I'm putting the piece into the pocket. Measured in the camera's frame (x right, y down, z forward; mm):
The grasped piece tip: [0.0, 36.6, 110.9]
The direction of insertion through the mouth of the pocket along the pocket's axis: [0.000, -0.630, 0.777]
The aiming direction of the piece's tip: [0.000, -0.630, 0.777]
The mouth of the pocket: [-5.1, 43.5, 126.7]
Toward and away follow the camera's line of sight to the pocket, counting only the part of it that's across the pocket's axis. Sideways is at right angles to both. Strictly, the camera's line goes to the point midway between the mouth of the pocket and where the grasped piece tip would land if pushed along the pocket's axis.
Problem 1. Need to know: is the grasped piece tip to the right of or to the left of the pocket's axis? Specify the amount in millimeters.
Right, 4.7 mm
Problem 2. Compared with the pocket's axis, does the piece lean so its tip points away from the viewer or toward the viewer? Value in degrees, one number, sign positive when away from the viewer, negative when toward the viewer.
0
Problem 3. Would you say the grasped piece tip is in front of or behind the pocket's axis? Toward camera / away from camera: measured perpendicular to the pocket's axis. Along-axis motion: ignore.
In front
